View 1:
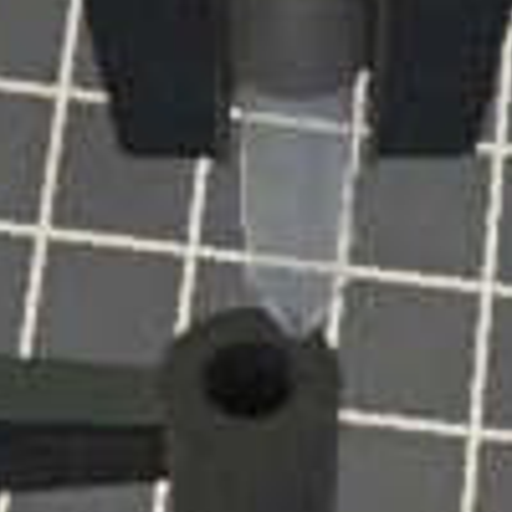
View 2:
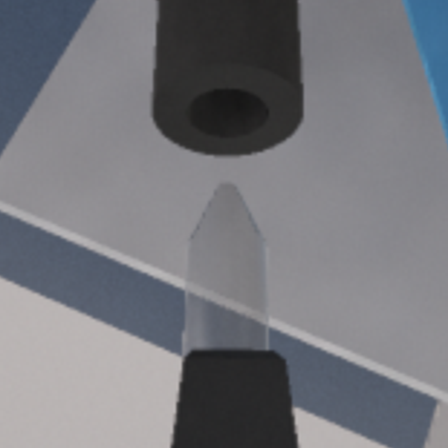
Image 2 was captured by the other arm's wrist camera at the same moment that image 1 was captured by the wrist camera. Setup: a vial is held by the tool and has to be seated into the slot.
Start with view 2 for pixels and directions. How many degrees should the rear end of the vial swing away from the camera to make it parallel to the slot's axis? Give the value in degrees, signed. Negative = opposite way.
0

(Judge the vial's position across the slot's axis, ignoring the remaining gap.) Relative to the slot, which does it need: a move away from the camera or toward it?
toward

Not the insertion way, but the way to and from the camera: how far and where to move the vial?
4.1 mm closer to the camera
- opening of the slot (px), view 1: (249, 378)
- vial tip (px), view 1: (297, 329)
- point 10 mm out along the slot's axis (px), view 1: (246, 303)
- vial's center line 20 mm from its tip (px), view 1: (297, 152)
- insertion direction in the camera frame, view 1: [0.02, 0.53, 0.85]
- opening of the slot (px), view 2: (227, 113)
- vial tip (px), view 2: (227, 187)
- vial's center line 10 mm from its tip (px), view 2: (226, 271)
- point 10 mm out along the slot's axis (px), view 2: (227, 194)
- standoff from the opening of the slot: 6.6 mm
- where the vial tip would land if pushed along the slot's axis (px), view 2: (227, 136)
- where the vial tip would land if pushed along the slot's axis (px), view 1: (296, 377)

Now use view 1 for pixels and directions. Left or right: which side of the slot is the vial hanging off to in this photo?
right

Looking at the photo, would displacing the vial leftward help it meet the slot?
Yes
